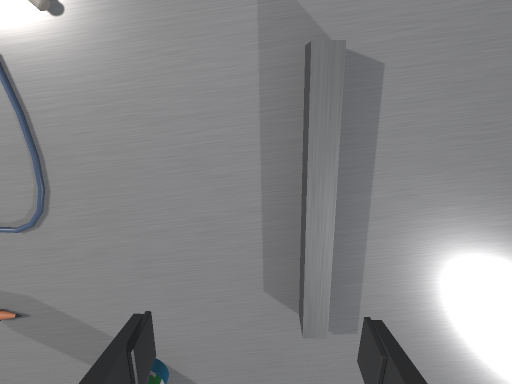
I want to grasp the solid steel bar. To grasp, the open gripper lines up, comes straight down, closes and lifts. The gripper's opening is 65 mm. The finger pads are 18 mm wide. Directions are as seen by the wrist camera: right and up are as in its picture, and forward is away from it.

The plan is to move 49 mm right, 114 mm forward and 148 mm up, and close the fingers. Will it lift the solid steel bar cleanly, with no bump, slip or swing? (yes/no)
no
